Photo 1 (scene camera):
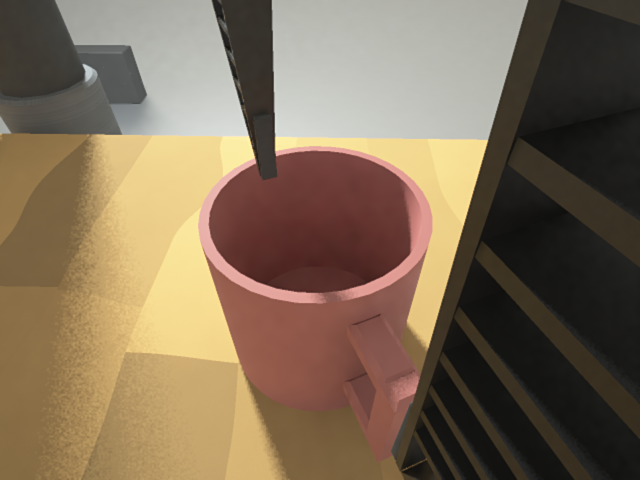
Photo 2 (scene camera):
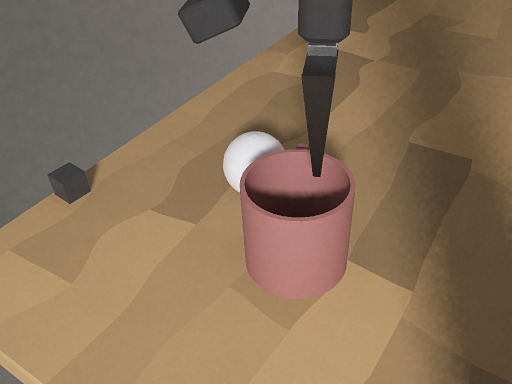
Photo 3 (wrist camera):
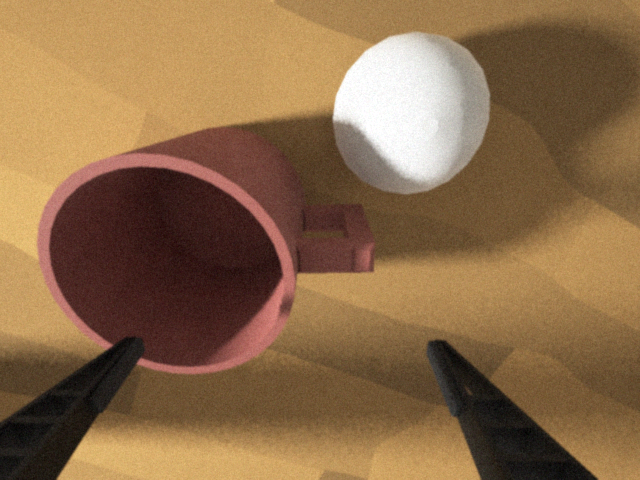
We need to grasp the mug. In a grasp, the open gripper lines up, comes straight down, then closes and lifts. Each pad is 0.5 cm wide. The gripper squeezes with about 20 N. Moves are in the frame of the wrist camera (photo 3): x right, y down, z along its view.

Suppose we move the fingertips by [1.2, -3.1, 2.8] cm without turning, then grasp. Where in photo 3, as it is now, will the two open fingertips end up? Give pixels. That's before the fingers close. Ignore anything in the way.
[214, 239] and [433, 241]

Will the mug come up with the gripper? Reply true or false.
true

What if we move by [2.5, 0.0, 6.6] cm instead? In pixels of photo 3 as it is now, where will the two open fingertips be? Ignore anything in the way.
[264, 301] and [432, 303]

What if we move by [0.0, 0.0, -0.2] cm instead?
[141, 345] and [428, 348]
